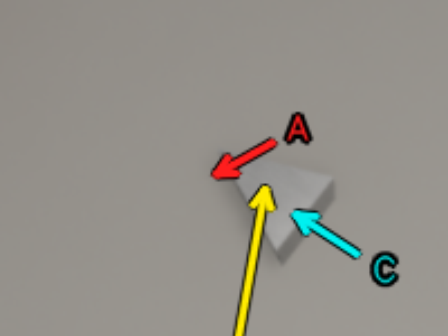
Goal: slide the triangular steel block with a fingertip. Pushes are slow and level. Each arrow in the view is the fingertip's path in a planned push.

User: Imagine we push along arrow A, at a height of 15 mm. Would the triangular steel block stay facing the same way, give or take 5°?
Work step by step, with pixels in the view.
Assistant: The push goes from (272, 142) to (216, 174).
In the view, it goes mostly left.
The center of mass is at (278, 202).
The push's line passes above the center of mass.
Pushing left, above the center of mass, turns it counterclockwise.
Answer: No.
